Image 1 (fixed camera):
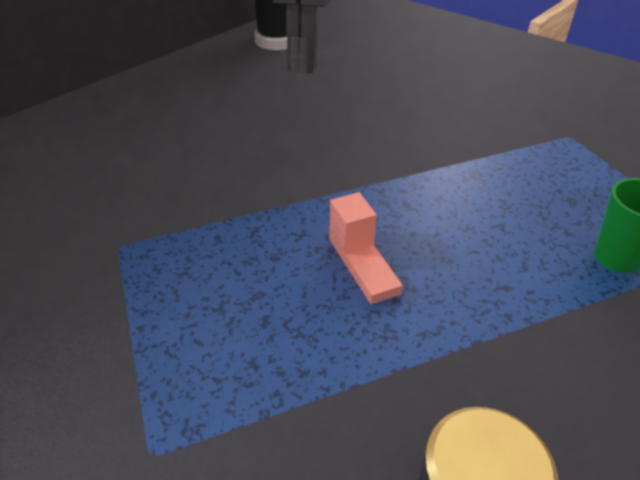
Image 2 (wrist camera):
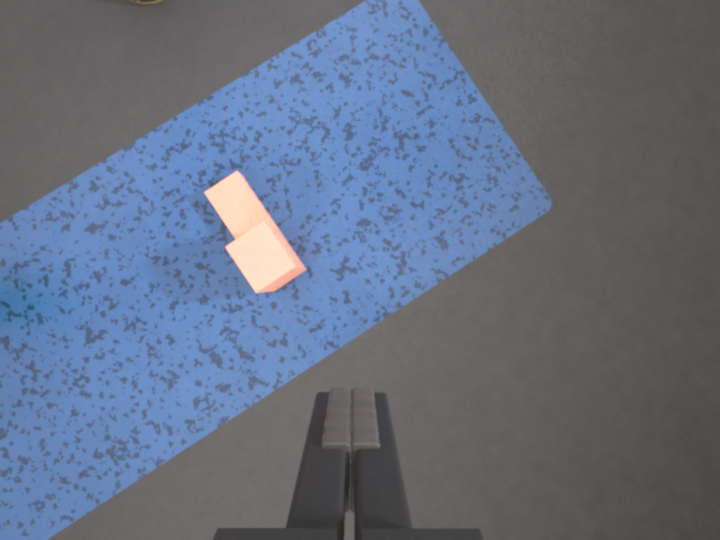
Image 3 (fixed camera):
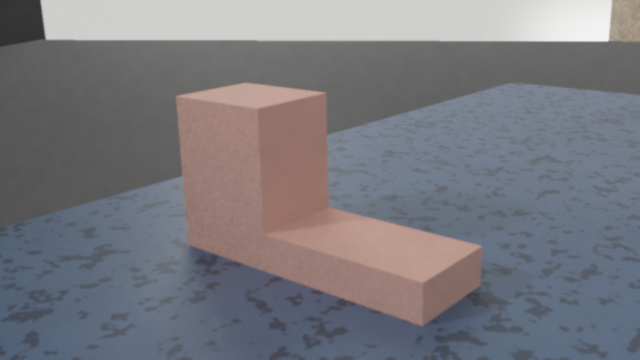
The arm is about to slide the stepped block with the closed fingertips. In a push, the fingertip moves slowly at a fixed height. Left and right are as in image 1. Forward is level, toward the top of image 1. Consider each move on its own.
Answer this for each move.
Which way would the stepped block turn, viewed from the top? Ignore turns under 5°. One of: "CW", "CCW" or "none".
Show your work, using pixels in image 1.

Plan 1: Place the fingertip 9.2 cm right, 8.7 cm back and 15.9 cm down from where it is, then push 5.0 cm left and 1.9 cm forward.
Center of mass: (357, 239)
Path: (387, 241) to (341, 229)
Looking along the push, its line passes 2.1 cm right of the center of mass.
Pushing on the right turns it counterclockwise.
Answer: CCW

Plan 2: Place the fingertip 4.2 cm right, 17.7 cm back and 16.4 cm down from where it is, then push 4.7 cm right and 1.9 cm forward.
Center of mass: (357, 239)
Path: (345, 306) to (390, 291)
Looking along the push, its line passes 6.8 cm right of the center of mass.
Pushing on the right turns it counterclockwise.
Answer: CCW

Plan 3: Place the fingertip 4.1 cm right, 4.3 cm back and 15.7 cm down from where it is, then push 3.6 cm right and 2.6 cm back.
Center of mass: (357, 239)
Path: (339, 214) to (372, 229)
Looking along the push, its line passes 3.3 cm left of the center of mass.
Pushing on the left turns it clockwise.
Answer: CW
